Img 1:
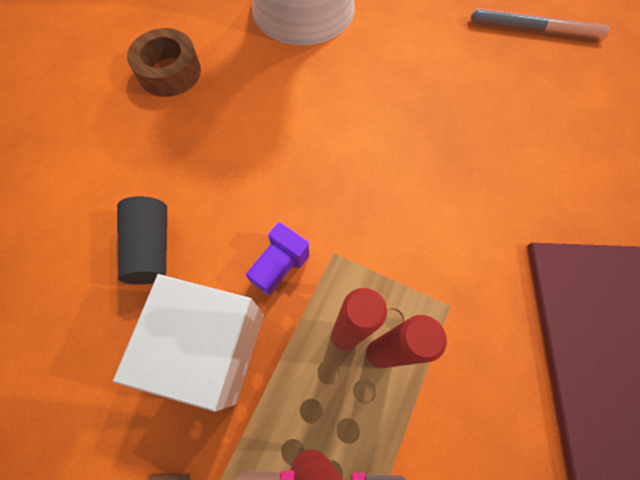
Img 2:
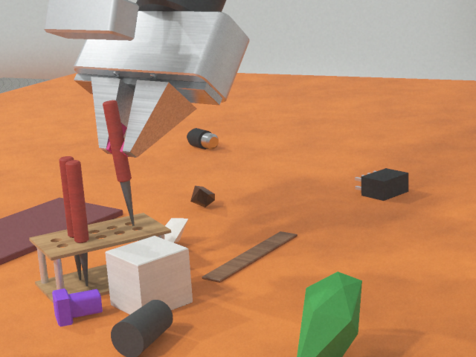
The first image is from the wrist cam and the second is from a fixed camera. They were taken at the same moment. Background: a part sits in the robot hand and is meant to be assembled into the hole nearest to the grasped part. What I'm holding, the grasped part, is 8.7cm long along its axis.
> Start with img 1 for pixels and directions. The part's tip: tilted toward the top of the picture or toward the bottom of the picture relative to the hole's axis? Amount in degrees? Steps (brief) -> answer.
Tip at (301, 450)
30 mm back along its center line: (310, 470)
If it were straight, that would be at (297, 474)
The difference has a component of 3.8 px toward the top of the picture
At about 4.88 px/mm, that's 3.8 / 4.88 = 0.8 mm
Its tail end leans asin(0.8 / 30) = 2° that way, so its tip points toward the bottom of the picture
Answer: Down, 2°
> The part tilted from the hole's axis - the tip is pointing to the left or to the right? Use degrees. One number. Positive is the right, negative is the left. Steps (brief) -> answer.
Tip at (301, 450)
30 mm back along its center line: (310, 470)
If it were straight, that would be at (297, 474)
The difference has a component of 12.6 px to the right
At about 4.22 px/mm, that's 12.6 / 4.22 = 3.0 mm
Its tail end leans asin(3.0 / 30) = 6° that way, so its tip points to the left
Answer: -6
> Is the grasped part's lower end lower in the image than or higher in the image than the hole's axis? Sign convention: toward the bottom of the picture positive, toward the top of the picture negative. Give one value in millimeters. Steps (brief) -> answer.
Tip at (301, 450), hole at (292, 452)
Gap along the axis ≈ 2.0 mm
Pushed straight in, it lands at (301, 449)
Its miss has a component of 3.2 px toward the top of the picture
Scale that way ≈ 3.56 px/mm
Offset = 3.2 / 3.56 = 0.9 mm
Answer: -0.9
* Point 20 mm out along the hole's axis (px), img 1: (288, 466)
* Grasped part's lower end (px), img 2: (133, 225)
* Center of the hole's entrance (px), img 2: (137, 228)
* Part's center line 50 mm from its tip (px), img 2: (119, 154)
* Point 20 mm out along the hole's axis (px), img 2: (135, 200)
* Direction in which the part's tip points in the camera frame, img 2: [0.16, 0.96, 0.24]
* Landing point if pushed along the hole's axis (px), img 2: (133, 228)
